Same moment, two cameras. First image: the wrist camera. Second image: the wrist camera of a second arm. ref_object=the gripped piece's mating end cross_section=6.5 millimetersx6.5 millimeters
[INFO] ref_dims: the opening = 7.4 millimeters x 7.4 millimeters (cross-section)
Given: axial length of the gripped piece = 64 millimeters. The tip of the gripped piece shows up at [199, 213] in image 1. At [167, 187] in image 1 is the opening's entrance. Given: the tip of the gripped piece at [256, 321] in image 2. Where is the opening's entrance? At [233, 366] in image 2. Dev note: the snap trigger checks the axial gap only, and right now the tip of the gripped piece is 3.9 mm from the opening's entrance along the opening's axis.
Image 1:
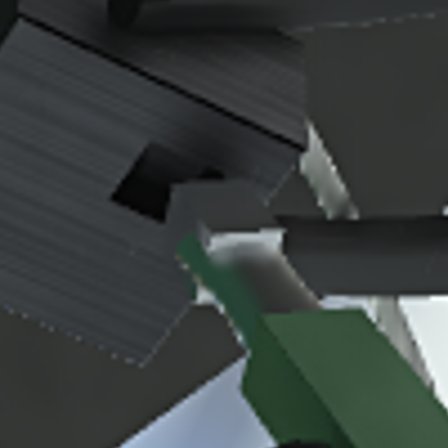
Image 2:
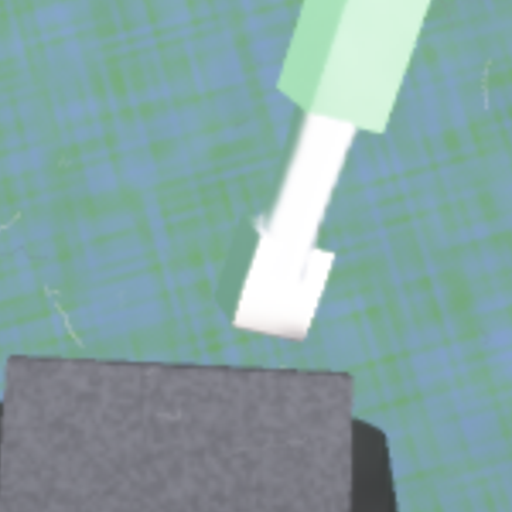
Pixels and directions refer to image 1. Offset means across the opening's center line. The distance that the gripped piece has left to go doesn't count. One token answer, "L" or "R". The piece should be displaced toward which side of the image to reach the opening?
L
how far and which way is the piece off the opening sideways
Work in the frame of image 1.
3 mm right
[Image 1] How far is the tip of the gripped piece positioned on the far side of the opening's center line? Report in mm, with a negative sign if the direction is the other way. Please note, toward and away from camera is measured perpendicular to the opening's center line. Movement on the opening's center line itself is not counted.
0
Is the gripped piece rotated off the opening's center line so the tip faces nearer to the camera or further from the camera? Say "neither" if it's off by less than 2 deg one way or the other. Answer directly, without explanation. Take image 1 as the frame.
further
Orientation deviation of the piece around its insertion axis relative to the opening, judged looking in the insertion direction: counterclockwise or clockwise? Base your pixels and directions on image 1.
counterclockwise
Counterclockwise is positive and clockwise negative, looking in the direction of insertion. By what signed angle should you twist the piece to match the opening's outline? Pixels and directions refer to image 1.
-16.5°
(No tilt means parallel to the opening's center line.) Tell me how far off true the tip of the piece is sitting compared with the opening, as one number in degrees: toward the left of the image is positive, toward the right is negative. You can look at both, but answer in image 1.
24.3°
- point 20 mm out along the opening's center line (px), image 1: [159, 349]
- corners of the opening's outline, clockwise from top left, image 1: [150, 139], [226, 174], [183, 233], [107, 199]
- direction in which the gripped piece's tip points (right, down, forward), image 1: [-0.46, -0.42, 0.78]
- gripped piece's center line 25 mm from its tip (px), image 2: [349, 47]
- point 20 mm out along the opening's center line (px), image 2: [241, 138]
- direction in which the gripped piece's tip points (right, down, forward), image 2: [-0.30, 0.94, 0.13]
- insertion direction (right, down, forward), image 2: [-0.05, 0.97, -0.22]
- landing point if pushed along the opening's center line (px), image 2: [255, 367]
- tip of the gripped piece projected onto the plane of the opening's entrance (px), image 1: [200, 183]
